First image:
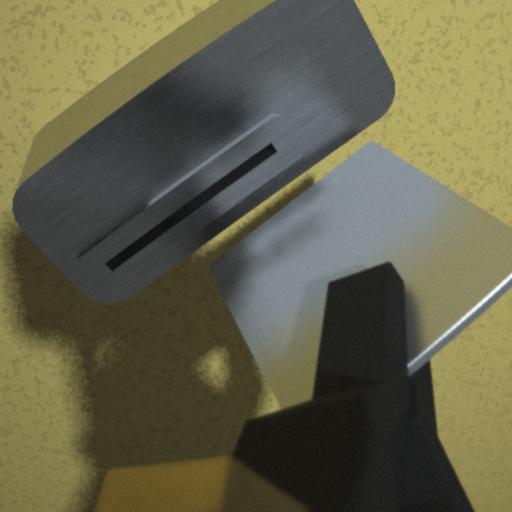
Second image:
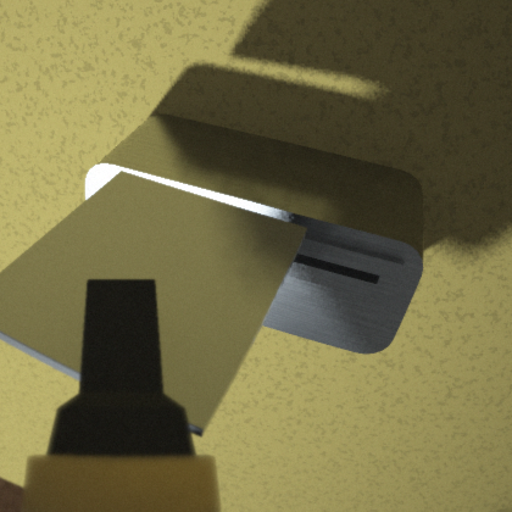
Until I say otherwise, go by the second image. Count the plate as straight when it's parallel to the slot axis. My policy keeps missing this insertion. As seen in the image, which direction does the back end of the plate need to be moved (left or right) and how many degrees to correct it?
Right, 3.5 degrees
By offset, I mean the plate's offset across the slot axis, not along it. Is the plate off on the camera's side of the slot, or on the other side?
the camera's side
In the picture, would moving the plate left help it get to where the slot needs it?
No
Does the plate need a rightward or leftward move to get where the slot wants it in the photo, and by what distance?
Rightward, 26.3 mm
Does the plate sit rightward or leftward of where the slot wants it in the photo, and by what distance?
Leftward, 26.3 mm
